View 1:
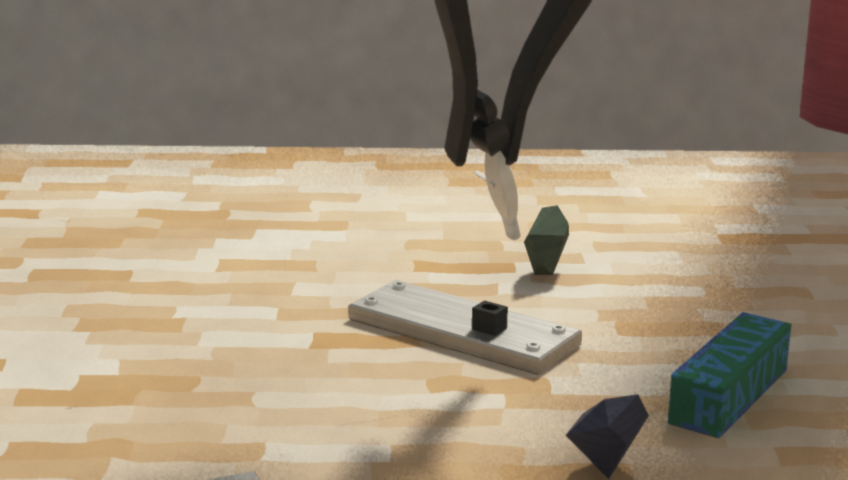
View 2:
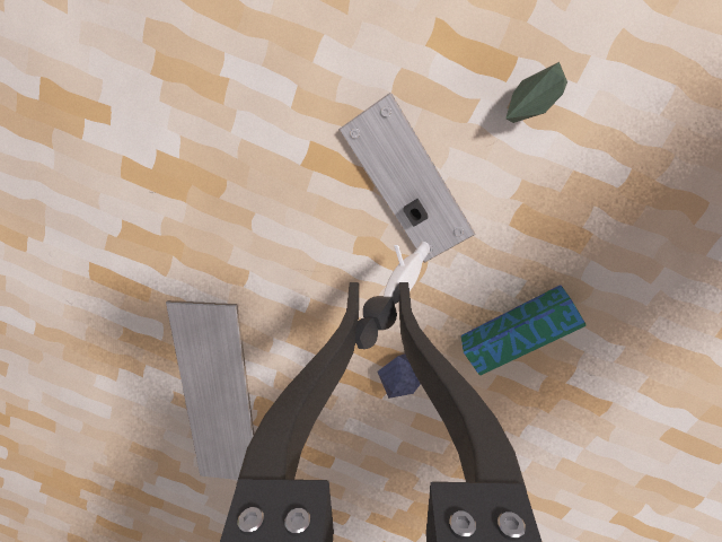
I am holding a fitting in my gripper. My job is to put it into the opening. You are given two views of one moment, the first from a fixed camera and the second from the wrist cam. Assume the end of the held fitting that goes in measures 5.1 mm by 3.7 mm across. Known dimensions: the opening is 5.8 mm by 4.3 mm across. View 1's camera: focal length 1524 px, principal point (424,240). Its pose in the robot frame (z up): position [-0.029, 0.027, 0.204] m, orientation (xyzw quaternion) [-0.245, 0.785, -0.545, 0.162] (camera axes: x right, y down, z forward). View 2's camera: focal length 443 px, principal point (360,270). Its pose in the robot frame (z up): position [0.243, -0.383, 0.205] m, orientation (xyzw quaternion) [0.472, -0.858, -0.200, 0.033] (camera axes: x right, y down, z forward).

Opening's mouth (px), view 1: (490,307)
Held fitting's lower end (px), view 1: (513,235)
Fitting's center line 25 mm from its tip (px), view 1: (499,175)
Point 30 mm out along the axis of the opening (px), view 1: (492,218)
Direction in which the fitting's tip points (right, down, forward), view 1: [0.21, 0.71, 0.67]
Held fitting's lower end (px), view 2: (425,246)
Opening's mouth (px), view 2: (415,214)
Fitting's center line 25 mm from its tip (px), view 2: (399,284)
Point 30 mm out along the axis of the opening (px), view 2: (414,235)
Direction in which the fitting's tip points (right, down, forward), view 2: [0.46, -0.56, 0.69]
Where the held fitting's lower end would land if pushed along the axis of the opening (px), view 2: (425,228)
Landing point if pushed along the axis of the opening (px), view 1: (510,312)

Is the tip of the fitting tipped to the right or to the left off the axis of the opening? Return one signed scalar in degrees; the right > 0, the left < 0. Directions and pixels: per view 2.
20

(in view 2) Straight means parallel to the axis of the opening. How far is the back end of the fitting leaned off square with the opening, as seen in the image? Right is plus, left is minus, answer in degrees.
-20°

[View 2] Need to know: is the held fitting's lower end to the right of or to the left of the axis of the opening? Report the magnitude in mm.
4 mm right

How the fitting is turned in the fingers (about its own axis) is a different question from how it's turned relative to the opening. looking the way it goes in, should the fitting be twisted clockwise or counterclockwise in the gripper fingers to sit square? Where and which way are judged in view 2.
clockwise

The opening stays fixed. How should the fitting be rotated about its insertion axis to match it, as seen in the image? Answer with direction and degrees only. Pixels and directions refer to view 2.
counterclockwise 19 degrees

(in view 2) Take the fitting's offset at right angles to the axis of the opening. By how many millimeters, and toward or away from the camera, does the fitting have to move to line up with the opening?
6 mm toward the camera.

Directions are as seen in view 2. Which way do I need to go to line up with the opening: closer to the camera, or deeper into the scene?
Closer to the camera.

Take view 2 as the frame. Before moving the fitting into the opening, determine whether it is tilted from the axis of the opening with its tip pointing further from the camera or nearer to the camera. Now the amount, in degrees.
16 degrees nearer

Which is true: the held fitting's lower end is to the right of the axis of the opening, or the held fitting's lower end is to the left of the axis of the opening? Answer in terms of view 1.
Right

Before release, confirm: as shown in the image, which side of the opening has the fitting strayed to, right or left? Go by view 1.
Right
